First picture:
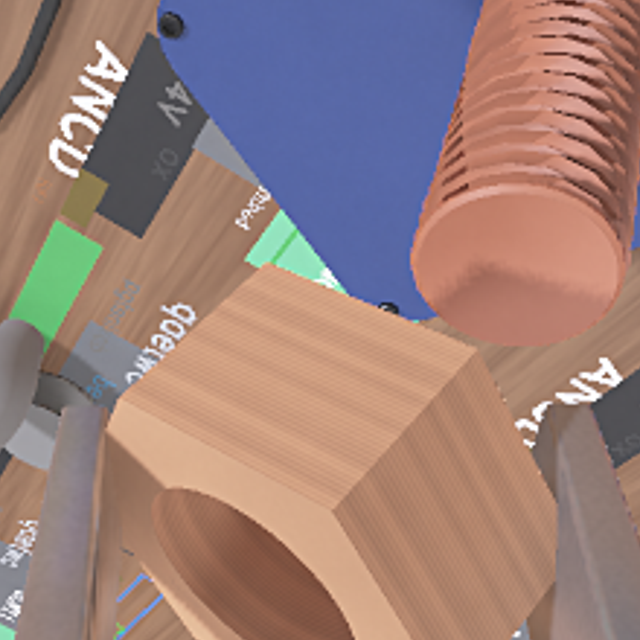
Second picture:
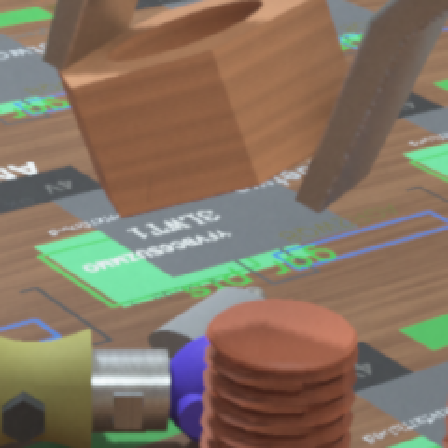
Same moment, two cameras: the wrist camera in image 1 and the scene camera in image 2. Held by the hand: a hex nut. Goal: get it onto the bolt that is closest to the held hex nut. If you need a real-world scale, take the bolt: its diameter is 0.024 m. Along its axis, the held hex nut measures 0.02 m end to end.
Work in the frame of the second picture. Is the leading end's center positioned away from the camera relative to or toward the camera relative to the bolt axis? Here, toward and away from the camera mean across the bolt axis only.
away
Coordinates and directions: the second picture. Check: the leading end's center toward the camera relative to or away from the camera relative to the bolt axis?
away
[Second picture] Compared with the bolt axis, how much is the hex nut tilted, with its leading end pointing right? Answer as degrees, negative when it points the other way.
+22
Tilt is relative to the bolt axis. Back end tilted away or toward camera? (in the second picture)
away
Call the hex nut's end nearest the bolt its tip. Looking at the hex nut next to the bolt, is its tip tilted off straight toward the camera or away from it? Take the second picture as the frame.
Its tip is tilted off toward the camera.
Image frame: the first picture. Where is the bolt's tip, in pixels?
(515, 274)
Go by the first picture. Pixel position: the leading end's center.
(377, 446)
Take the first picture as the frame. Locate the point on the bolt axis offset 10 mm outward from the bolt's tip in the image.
(502, 336)
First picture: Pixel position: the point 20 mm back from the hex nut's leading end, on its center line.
(252, 584)
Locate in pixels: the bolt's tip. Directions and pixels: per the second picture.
(282, 330)
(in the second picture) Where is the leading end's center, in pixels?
(230, 156)
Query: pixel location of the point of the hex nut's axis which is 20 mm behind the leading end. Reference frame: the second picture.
(186, 32)
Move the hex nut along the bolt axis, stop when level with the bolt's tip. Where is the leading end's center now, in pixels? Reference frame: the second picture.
(221, 319)
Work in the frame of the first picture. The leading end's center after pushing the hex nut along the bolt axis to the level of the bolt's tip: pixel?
(426, 269)
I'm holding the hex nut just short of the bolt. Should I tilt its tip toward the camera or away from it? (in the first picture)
Away from the camera.
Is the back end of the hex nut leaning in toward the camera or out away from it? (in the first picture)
away
